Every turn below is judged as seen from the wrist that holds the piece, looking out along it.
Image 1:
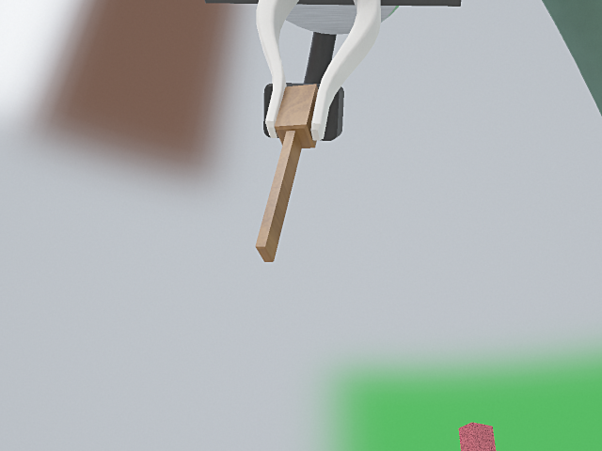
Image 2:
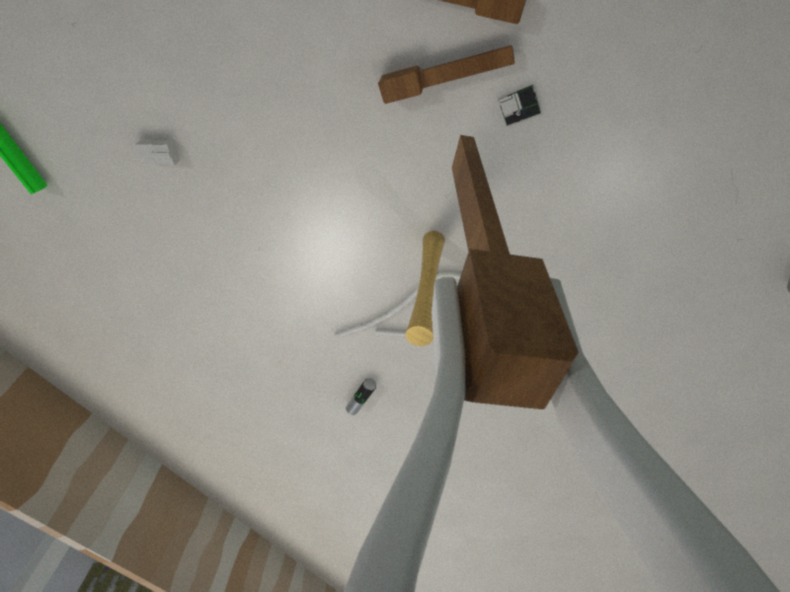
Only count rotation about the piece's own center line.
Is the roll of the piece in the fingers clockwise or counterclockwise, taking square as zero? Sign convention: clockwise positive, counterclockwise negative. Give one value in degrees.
9.3
